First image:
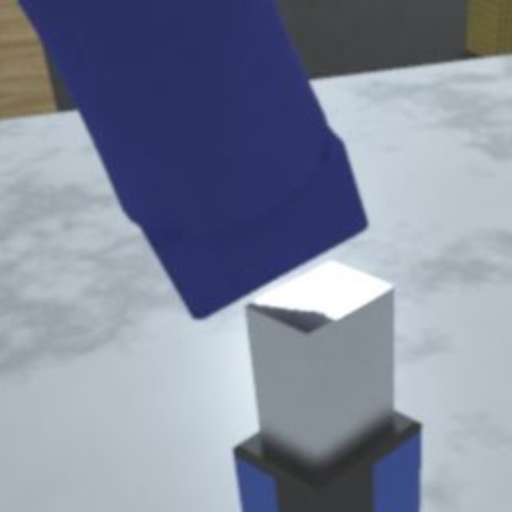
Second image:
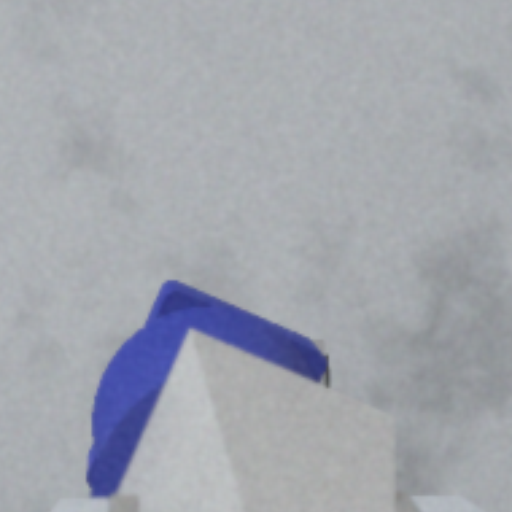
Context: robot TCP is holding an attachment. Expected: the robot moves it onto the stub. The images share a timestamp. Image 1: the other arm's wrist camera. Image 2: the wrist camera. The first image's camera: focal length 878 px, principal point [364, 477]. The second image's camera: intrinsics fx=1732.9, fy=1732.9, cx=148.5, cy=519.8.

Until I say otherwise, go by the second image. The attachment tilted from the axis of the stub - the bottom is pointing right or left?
Left
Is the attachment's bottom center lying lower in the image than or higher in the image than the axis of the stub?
Lower
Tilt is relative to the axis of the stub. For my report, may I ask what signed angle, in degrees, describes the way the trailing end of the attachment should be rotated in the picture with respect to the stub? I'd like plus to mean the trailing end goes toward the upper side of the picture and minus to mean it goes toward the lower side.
+21°
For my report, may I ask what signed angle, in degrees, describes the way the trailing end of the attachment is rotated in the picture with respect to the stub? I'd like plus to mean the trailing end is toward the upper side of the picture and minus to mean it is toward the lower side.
-21°
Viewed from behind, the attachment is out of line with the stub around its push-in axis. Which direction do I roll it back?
Counterclockwise
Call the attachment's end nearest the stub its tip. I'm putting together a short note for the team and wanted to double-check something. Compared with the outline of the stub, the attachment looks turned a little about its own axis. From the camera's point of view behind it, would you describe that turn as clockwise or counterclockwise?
Clockwise
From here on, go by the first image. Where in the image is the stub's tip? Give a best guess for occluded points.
[320, 296]
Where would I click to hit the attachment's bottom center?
[255, 234]
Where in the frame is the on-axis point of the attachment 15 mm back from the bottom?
[209, 131]
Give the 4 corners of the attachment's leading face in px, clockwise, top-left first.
[147, 239], [308, 152], [373, 228], [196, 325]
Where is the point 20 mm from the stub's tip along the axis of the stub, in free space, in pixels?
[310, 130]
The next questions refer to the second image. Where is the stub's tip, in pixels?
[280, 403]
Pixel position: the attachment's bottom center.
[200, 403]
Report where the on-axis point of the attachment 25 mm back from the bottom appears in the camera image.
[213, 447]
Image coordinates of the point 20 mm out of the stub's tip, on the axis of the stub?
[293, 368]
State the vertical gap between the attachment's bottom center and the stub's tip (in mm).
5.7
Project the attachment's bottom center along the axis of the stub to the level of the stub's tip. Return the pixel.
[199, 412]
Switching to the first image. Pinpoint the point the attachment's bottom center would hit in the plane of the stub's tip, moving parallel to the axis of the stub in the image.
[260, 276]
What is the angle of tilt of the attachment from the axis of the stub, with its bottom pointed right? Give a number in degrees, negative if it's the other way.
14
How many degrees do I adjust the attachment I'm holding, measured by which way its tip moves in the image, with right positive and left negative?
-14°
